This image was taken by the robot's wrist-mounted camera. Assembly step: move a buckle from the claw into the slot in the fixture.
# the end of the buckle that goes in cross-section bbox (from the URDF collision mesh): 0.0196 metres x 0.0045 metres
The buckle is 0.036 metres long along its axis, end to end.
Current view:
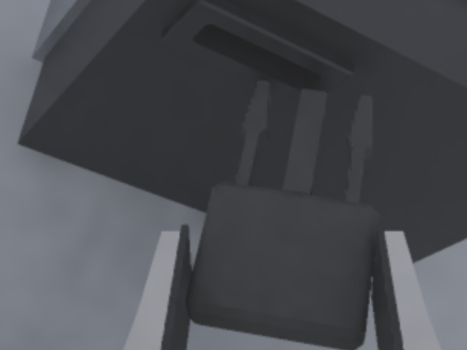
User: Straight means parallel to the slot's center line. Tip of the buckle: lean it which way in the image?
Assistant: Left

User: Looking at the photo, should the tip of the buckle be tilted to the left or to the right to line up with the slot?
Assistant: To the left.

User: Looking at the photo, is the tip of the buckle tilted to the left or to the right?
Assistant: To the right.

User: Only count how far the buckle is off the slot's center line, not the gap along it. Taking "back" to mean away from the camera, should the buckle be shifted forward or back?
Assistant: forward

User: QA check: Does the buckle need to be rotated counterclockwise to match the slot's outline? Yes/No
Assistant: No

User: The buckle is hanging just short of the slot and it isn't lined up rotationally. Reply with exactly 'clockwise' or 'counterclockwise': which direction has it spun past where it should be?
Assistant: counterclockwise

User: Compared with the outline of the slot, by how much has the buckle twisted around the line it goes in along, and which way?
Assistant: Anticlockwise, 34°.

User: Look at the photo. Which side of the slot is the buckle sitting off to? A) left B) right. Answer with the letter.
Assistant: B

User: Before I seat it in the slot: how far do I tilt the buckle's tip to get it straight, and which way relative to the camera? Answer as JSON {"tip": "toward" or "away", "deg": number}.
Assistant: {"tip": "away", "deg": 4}

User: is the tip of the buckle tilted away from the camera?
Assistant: no

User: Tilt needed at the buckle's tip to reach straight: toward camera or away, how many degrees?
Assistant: Away, 4°
